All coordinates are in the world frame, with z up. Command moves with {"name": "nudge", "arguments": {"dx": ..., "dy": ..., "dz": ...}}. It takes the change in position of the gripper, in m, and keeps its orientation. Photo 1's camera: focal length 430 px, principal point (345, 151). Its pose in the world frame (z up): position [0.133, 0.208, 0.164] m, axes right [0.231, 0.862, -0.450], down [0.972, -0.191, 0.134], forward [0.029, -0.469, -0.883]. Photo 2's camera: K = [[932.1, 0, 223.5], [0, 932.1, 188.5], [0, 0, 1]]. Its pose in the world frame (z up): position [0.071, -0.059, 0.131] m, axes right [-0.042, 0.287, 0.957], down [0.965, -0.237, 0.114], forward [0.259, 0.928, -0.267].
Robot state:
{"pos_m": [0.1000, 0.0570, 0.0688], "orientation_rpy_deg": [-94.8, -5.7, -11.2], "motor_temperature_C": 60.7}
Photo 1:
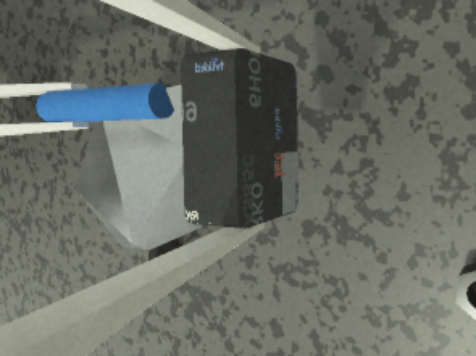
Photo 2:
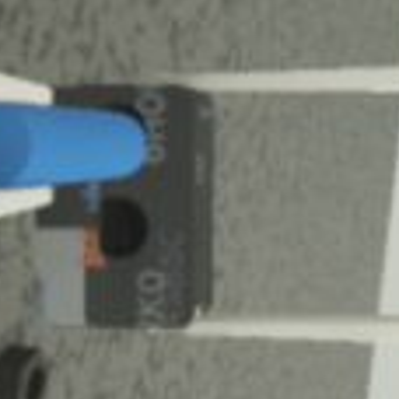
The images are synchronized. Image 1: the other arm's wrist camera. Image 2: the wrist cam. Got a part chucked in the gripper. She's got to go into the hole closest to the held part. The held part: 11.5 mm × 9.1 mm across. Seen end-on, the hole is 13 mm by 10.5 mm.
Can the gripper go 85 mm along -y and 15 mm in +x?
{"name": "nudge", "arguments": {"dx": 0.0150, "dy": -0.0850, "dz": 0.0000}}

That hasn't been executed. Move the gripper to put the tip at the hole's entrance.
{"name": "nudge", "arguments": {"dx": 0.0019, "dy": 0.0171, "dz": -0.0069}}

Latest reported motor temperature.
60.7 C
